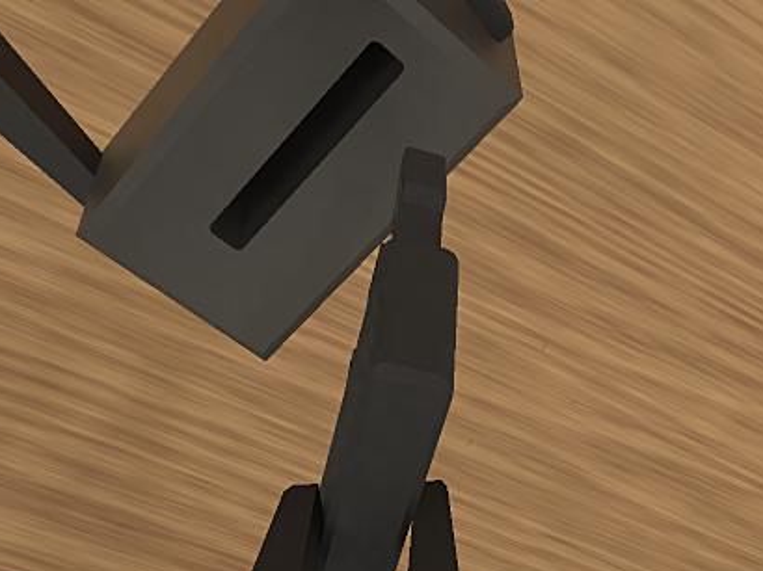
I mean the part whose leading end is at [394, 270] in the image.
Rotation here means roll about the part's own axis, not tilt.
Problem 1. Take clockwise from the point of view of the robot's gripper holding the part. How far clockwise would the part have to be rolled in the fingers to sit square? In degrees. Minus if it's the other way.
-19
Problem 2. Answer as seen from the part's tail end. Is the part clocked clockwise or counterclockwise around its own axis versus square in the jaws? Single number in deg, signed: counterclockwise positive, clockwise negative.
-19
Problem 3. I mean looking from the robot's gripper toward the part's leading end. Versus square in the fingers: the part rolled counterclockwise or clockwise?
Clockwise
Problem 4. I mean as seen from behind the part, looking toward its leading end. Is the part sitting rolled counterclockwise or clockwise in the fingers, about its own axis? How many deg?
Clockwise, 19°
